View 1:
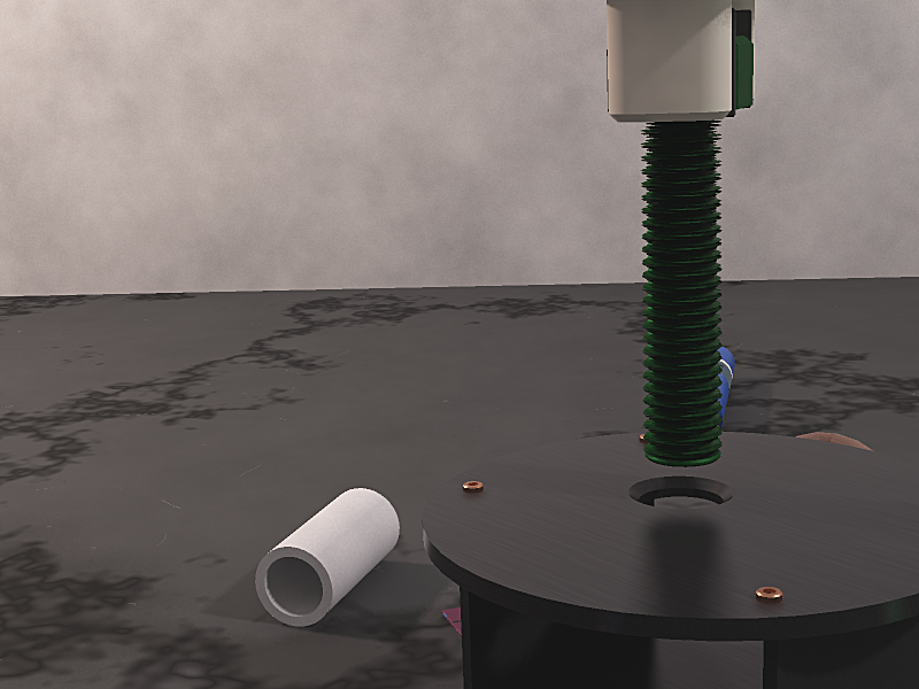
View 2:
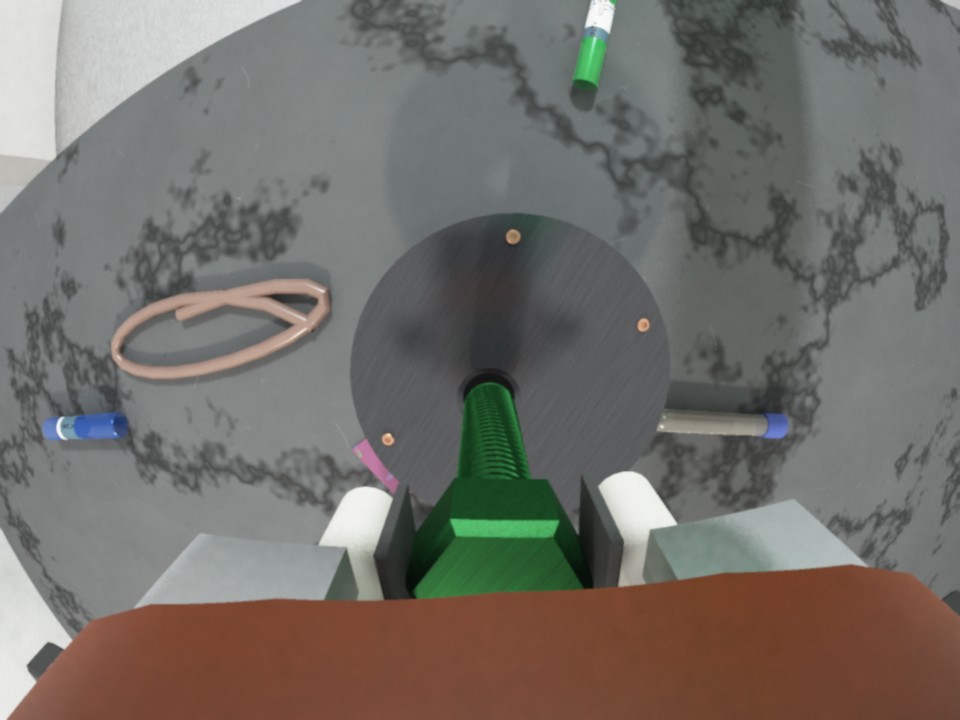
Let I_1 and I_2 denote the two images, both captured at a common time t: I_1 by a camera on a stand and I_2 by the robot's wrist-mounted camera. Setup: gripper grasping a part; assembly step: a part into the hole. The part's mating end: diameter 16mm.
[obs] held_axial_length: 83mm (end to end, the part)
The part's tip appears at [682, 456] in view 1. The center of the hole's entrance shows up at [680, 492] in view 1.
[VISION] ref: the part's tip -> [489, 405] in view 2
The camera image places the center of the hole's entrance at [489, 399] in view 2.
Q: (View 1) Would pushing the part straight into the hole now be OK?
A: Yes. It's lined up and straight, so slide it straight in.

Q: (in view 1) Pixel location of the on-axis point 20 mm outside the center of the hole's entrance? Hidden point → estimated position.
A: [680, 397]

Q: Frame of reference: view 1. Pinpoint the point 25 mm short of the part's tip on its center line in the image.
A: [682, 336]

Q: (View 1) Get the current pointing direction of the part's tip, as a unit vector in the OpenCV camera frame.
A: [0.04, 0.98, 0.21]

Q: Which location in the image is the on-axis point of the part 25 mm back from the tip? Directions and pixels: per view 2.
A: [491, 437]

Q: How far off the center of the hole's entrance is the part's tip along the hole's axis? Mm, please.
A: 7.6 mm

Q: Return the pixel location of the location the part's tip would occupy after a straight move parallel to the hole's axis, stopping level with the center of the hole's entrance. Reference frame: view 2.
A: [489, 398]

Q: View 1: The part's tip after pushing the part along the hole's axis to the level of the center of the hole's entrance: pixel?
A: [682, 492]
